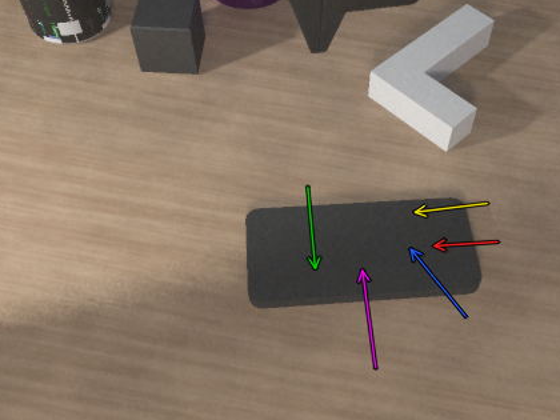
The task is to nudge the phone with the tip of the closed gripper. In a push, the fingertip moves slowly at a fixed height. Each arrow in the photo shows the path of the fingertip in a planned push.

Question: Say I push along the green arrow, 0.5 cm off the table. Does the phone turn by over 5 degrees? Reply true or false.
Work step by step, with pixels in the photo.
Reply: The push goes from [307, 186] to [315, 268].
In the photo, it goes mostly down.
The center of mass is at [361, 250].
The push's line passes left of the center of mass.
Pushing down, left of the center of mass, turns it counterclockwise.
Answer: true
